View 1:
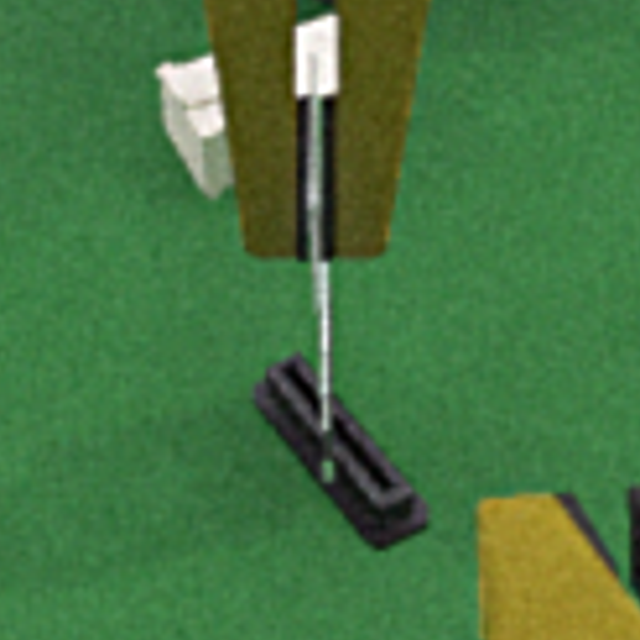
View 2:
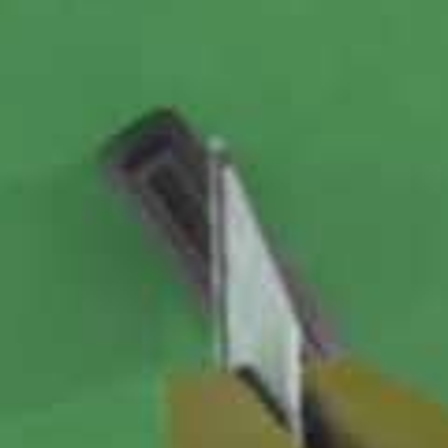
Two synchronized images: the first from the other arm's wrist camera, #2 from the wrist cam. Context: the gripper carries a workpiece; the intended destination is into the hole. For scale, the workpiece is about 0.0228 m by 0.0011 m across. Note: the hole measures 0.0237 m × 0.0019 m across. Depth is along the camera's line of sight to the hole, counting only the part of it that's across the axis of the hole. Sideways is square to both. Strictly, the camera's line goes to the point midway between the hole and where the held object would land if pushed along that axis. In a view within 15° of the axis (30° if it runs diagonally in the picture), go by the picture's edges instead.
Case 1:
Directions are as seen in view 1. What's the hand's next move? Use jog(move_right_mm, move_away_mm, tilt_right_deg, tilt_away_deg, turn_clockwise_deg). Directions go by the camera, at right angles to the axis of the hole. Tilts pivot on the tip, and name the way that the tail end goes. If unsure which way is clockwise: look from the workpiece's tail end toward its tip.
jog(1.1, -2.0, 1, 2, -33)
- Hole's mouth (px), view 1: [338, 425]
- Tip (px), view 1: [329, 407]
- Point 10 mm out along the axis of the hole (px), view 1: [337, 373]
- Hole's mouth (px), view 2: [229, 272]
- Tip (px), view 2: [218, 256]
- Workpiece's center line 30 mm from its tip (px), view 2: [261, 377]
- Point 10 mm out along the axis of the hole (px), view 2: [244, 305]
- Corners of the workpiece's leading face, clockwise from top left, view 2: [209, 138], [221, 137], [226, 369], [215, 370]
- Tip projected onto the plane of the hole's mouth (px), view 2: [216, 252]
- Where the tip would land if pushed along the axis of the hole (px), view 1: [329, 413]
